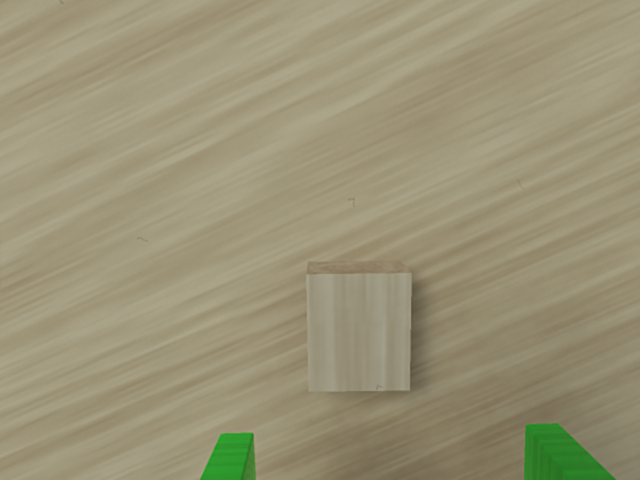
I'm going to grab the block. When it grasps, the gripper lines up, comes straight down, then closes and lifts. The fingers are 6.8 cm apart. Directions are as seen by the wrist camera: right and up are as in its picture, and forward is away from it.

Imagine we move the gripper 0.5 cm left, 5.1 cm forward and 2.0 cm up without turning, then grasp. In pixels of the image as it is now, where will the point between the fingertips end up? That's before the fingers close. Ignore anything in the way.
(355, 336)

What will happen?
It's held firmly, and lifts cleanly.
